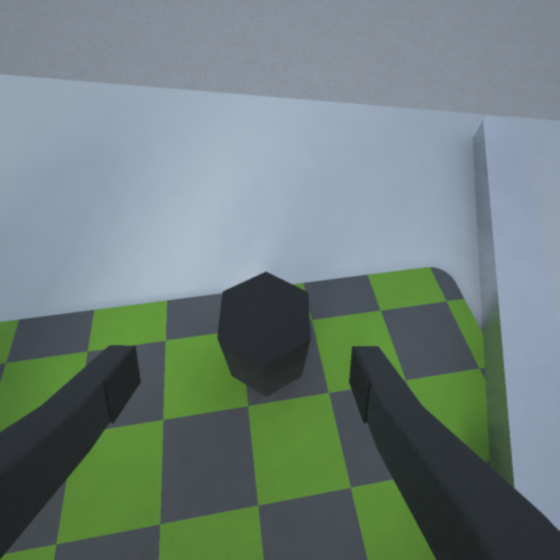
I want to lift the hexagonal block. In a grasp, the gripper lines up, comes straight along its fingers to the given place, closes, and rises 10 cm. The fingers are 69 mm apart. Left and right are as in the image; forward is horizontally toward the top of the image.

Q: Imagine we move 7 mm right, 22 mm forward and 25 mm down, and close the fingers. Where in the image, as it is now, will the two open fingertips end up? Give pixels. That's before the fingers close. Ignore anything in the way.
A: [186, 331] and [348, 331]

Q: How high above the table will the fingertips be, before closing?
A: 13 mm

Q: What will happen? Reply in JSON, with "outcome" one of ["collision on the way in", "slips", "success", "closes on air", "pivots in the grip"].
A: {"outcome": "success"}

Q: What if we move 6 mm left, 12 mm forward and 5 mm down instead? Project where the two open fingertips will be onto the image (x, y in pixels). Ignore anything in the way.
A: [133, 335] and [325, 335]

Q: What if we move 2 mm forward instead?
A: [139, 359] and [349, 359]
